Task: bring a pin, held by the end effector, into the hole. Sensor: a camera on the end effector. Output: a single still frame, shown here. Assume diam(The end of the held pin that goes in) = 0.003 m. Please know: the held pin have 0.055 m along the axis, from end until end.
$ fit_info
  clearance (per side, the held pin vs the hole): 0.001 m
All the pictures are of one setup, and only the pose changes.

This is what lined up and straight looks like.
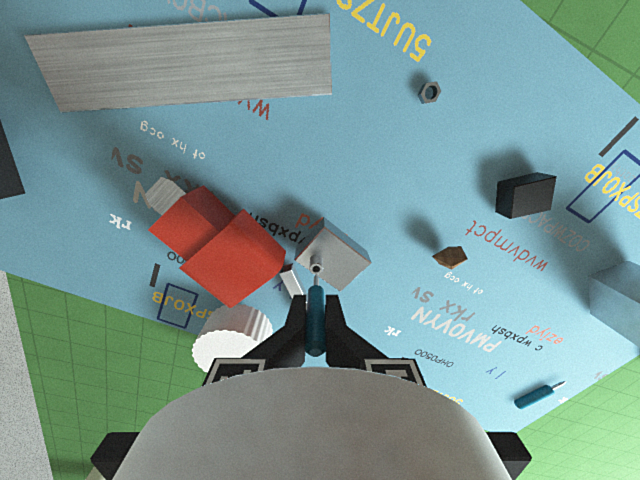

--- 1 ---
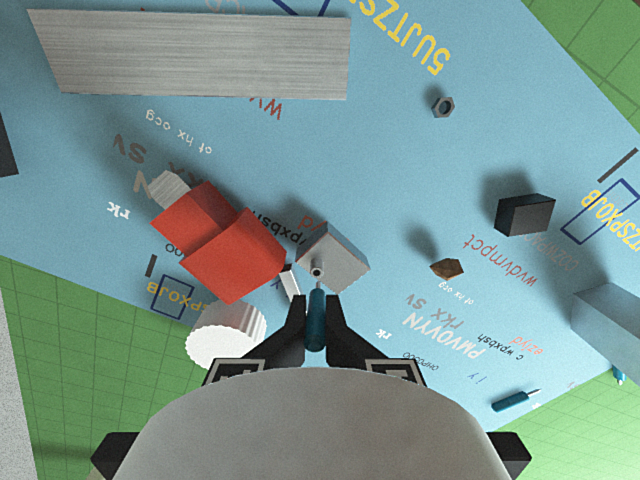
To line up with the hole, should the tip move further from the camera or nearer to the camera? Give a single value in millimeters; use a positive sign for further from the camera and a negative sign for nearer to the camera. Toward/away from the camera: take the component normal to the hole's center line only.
-1.2
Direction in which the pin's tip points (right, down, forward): [0.02, -0.31, 0.95]
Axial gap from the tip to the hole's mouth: 5.9 mm

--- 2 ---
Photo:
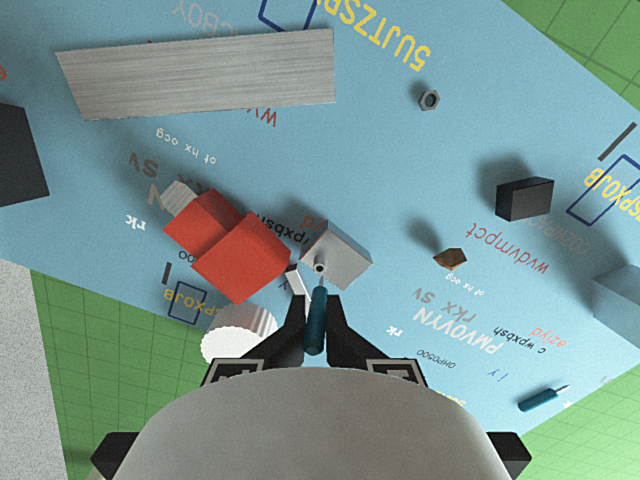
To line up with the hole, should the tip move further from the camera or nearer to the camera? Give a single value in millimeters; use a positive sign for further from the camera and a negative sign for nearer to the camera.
+2.1
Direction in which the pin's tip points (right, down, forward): [0.08, -0.40, 0.91]
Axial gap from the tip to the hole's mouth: 11.1 mm

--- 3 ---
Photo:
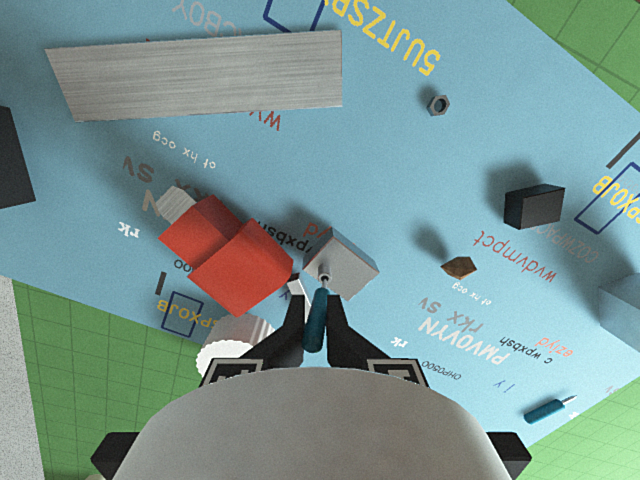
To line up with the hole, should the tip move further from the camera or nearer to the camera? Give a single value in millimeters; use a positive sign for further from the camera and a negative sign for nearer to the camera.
+1.3
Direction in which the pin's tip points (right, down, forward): [0.13, -0.33, 0.93]
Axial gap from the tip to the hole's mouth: 2.5 mm
